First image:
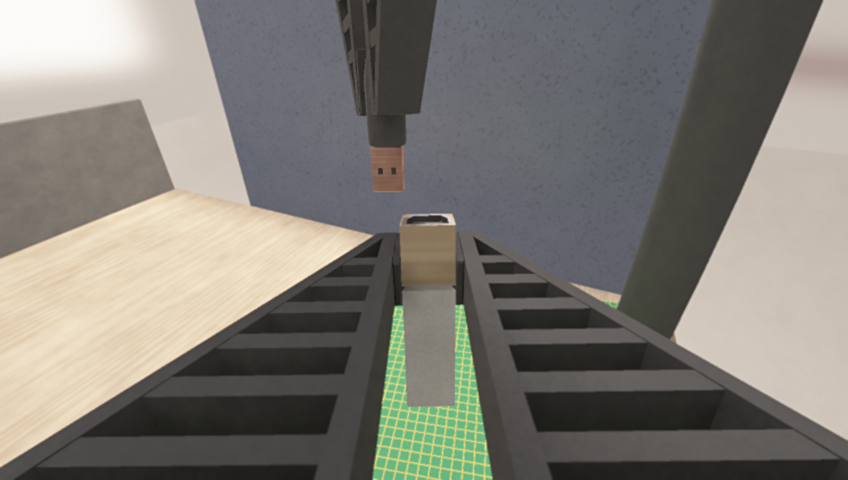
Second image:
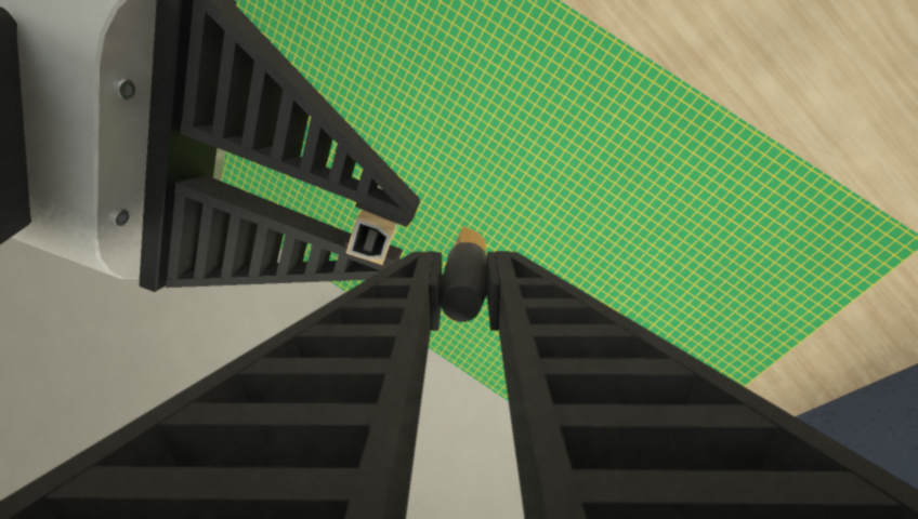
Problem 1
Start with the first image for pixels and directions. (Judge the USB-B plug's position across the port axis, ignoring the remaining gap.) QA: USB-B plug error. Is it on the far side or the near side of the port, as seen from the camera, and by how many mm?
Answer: Far side, 26 mm

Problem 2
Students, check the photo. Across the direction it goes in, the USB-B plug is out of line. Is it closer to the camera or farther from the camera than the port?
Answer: Farther

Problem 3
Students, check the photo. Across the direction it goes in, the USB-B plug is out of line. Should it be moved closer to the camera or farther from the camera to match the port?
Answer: Closer

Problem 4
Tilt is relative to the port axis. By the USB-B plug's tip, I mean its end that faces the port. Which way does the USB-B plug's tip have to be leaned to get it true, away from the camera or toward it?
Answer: Toward

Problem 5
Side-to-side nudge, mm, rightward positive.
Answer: 9 mm

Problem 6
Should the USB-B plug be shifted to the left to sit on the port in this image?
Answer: No
